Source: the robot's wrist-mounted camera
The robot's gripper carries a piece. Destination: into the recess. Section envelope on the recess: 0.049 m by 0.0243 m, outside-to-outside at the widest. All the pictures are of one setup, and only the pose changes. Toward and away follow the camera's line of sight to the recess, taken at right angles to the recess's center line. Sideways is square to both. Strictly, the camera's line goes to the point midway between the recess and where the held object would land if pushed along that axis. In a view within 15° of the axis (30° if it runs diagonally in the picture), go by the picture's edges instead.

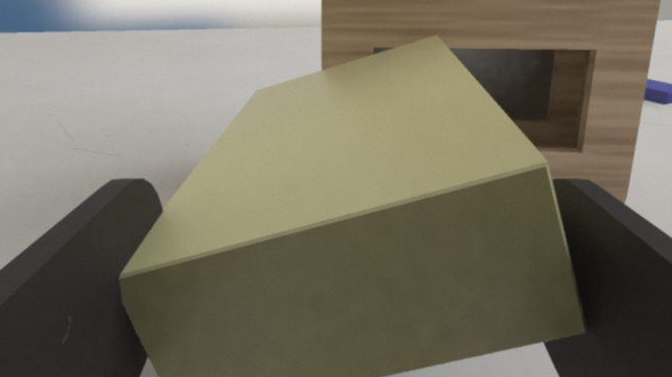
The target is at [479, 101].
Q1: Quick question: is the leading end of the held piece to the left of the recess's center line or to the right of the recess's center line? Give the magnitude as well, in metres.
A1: 0.026 m left
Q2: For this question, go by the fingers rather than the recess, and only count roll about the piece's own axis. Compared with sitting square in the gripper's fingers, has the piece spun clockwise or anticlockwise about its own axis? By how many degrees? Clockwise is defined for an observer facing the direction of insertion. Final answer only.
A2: 18° anticlockwise
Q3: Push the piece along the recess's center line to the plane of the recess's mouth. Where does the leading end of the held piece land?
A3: [356, 100]

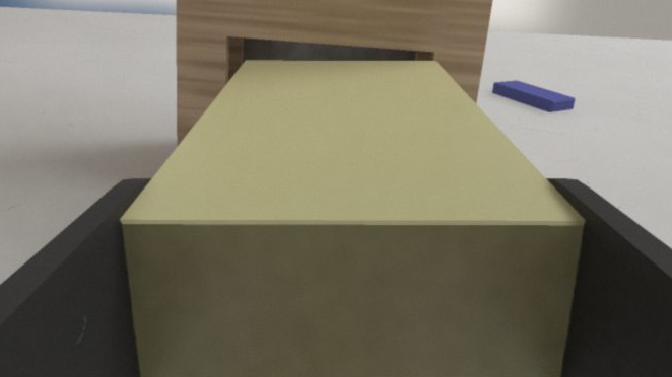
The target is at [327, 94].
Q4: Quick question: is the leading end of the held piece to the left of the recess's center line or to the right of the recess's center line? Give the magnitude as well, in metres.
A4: 0.003 m right
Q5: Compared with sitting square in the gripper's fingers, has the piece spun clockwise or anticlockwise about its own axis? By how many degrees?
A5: 0°
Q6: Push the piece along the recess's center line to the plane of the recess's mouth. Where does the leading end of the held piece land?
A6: [340, 93]

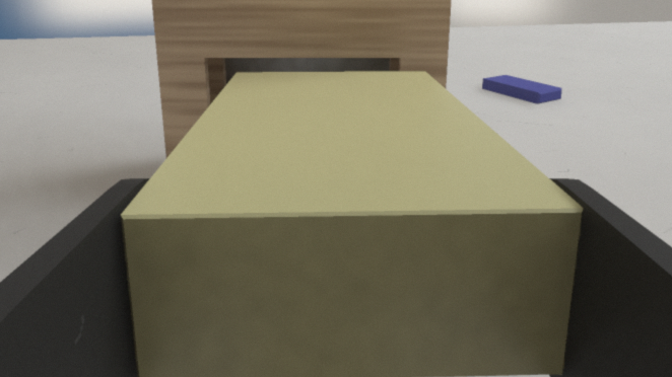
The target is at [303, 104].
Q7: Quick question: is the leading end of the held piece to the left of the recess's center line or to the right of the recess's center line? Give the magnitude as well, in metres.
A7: 0.007 m right
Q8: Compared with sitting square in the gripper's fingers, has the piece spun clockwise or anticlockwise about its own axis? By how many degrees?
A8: 0°
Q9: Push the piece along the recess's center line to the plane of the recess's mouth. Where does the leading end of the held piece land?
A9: [331, 97]

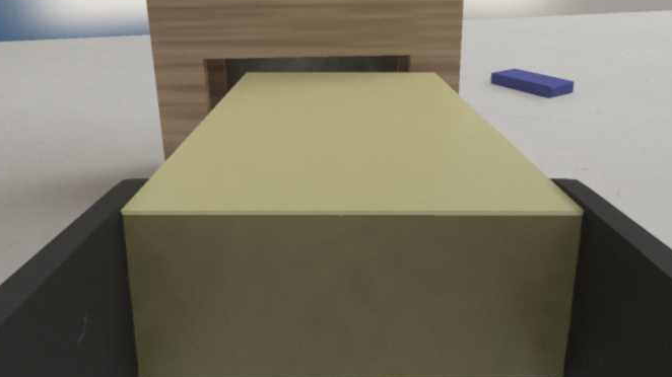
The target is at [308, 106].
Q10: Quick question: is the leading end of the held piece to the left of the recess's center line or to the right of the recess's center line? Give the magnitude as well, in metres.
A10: 0.008 m right
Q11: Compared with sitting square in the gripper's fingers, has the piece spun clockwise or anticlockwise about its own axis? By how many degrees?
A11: 0°
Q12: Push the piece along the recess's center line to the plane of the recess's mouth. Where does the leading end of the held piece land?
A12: [340, 105]

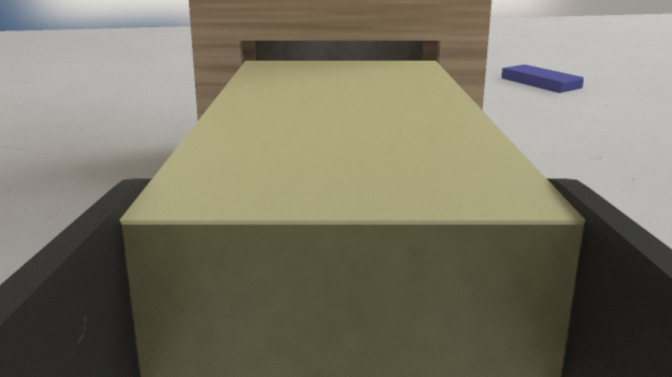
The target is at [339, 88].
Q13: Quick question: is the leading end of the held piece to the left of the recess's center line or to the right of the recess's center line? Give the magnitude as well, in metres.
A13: 0.000 m
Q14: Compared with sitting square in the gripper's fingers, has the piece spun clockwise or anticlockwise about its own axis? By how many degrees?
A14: 0°
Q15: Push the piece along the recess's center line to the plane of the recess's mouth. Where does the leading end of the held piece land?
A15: [339, 88]

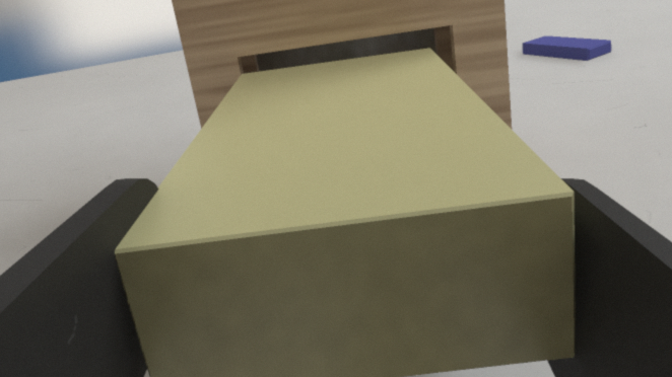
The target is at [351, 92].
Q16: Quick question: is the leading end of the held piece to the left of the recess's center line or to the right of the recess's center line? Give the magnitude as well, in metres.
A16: 0.003 m left
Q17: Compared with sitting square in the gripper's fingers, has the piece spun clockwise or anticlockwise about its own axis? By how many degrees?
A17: 8° anticlockwise
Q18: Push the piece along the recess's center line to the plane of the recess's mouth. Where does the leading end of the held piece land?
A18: [340, 99]

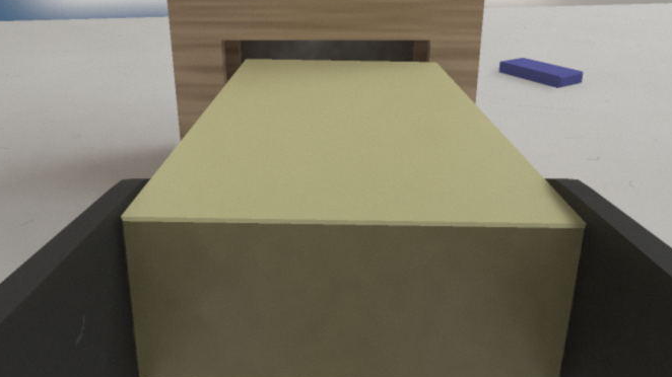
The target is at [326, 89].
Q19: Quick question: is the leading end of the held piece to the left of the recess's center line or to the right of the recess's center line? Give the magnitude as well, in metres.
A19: 0.003 m right
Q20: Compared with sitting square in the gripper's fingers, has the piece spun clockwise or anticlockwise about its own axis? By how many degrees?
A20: 1° clockwise
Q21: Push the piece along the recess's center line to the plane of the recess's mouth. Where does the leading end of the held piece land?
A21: [340, 93]

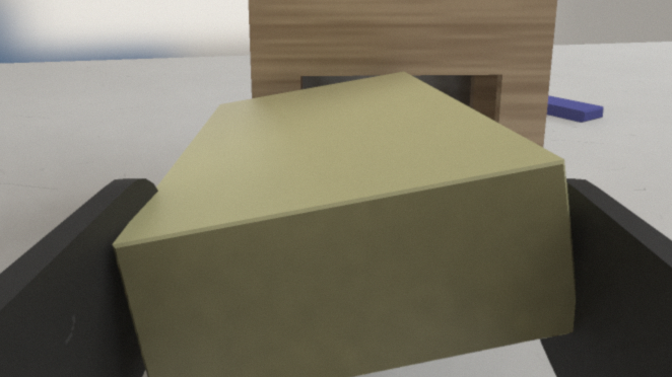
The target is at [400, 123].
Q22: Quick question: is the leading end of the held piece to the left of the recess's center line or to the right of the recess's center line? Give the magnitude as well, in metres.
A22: 0.019 m left
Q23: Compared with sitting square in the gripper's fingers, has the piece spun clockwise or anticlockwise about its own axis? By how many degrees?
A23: 10° anticlockwise
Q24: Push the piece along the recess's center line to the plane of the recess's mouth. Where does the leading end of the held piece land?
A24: [319, 120]
